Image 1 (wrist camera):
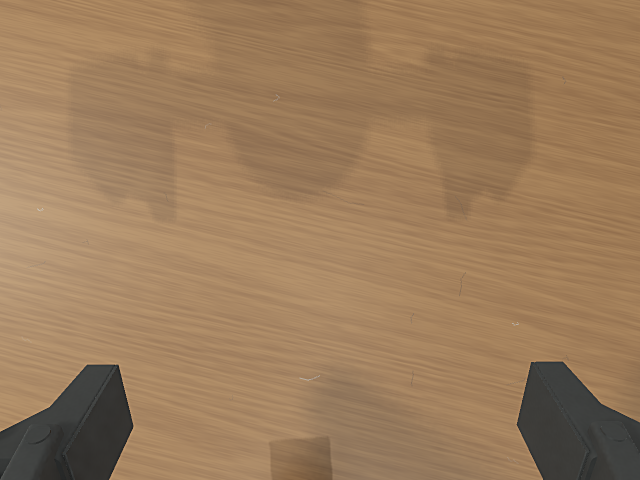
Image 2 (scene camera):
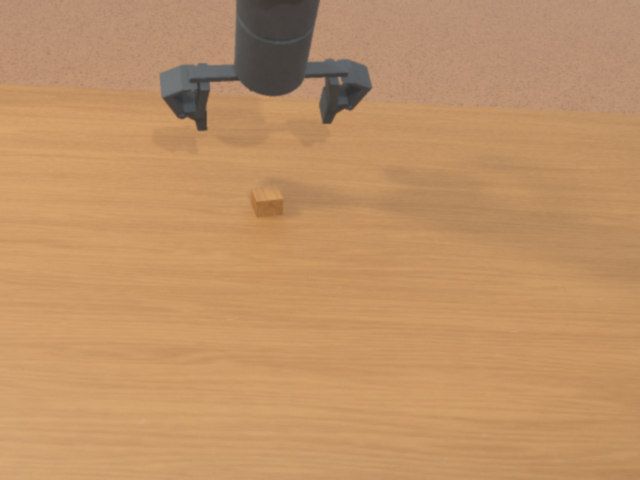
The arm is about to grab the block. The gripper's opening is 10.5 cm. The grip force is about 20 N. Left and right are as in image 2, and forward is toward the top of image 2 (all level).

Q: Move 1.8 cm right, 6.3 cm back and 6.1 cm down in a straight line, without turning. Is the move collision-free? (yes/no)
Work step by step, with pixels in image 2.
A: Path of the gripper's tip: [264, 117] to [280, 211]
Height above the table: 6.0 cm to -0.1 cm
After 8.1 cm, a finger hits the table at [211, 218].
Answer: no
